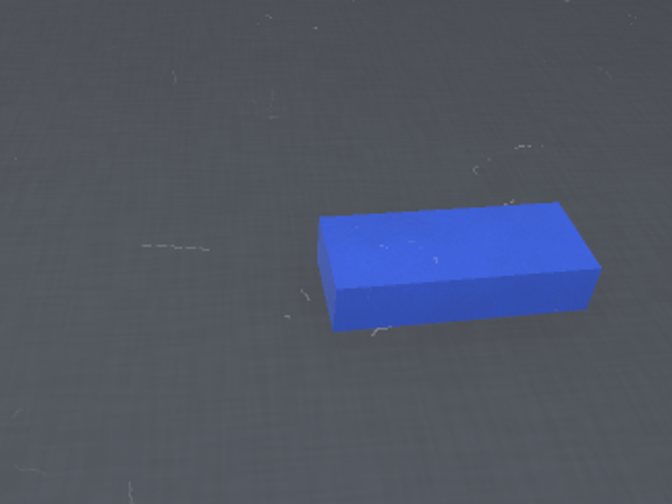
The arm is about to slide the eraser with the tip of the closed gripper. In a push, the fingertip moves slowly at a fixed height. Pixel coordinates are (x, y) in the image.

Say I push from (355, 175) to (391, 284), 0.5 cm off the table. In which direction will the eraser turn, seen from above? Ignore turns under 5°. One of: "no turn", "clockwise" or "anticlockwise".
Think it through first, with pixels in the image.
In the image, it goes mostly down.
The center of mass is at (452, 263). Projected to the push's height, it's at (451, 268).
The push's line passes left of the center of mass.
Pushing down, left of the center of mass, turns it counterclockwise.
Answer: anticlockwise
